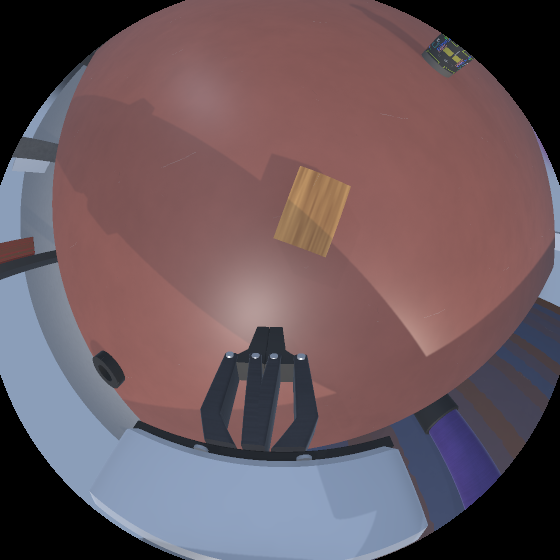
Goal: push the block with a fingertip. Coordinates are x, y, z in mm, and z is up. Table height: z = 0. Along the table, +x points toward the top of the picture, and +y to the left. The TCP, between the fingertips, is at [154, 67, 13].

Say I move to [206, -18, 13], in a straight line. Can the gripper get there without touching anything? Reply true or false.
true

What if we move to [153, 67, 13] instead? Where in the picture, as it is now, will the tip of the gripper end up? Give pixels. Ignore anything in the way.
[270, 336]

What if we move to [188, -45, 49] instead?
[433, 307]

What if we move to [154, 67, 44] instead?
[266, 359]

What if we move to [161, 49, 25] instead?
[294, 335]
